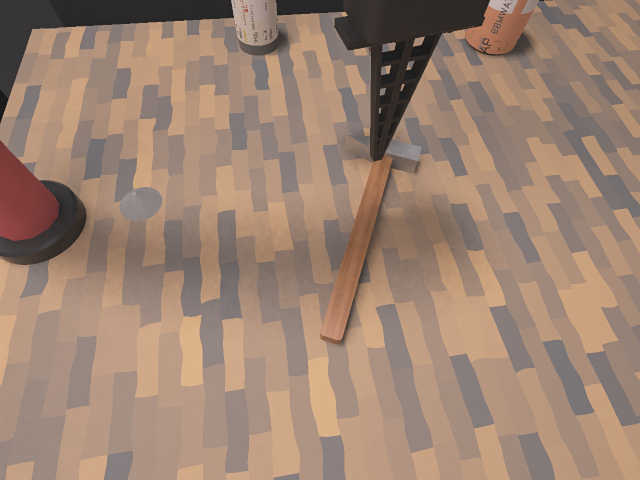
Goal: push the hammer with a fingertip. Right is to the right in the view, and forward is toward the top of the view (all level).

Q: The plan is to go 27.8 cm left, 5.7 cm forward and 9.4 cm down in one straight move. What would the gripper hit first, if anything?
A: The table
